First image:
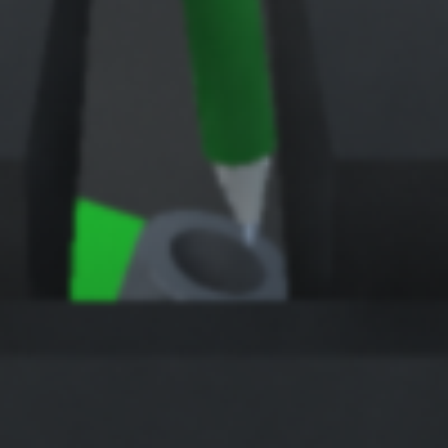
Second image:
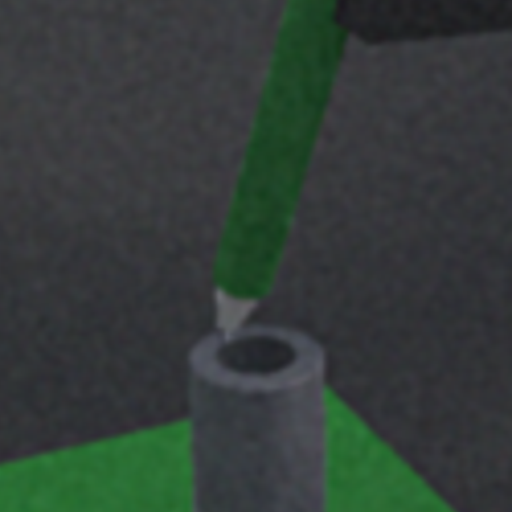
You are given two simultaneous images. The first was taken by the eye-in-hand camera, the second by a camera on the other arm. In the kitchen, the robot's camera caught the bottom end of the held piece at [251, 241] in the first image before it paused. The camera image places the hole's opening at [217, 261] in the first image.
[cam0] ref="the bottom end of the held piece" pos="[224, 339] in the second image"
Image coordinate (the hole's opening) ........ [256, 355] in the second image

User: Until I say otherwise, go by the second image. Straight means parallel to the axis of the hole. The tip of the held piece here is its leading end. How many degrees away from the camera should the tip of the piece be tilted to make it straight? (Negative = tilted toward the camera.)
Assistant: -21°

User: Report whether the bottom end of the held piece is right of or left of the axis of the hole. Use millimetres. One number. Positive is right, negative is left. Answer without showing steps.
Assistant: -4

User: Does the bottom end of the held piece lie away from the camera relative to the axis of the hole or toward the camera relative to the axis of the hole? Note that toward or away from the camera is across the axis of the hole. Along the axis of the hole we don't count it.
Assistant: away

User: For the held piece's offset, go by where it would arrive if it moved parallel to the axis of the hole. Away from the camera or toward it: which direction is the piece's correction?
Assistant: Toward the camera.

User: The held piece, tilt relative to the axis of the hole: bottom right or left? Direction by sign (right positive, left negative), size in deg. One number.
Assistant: -12
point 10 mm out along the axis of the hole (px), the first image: [248, 176]
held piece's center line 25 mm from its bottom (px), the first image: [223, 20]
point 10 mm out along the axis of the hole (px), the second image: [254, 280]
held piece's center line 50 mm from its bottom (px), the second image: [315, 27]
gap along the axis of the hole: 1 mm
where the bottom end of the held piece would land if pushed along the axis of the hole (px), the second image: [224, 350]
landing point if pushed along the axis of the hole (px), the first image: [247, 253]
